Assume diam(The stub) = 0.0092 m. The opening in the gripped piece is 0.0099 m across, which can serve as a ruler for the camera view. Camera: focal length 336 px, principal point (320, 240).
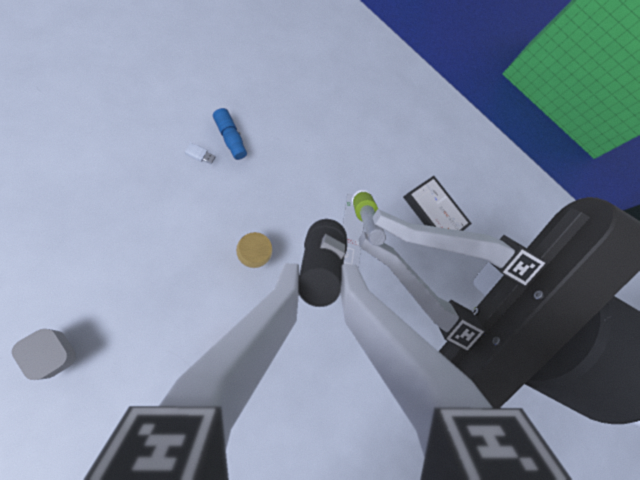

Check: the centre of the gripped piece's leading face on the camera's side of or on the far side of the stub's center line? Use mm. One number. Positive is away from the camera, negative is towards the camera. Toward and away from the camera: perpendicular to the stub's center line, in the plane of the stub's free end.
-7
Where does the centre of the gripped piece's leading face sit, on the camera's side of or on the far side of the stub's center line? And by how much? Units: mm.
7 mm to the camera's side
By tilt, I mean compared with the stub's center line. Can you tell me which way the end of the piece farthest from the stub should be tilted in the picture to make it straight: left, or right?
Right
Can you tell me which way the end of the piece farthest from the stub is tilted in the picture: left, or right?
Left
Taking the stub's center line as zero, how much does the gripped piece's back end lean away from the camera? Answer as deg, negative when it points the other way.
-1
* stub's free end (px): (377, 238)
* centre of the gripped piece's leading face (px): (326, 237)
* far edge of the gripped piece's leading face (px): (330, 256)
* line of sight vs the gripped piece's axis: 20°
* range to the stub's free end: 17.8 cm
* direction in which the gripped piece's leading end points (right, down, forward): [0.07, -0.35, 0.93]
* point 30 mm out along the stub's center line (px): (386, 262)
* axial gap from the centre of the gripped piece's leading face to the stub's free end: 3 mm
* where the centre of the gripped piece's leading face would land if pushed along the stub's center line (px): (326, 235)
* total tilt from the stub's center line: 3°
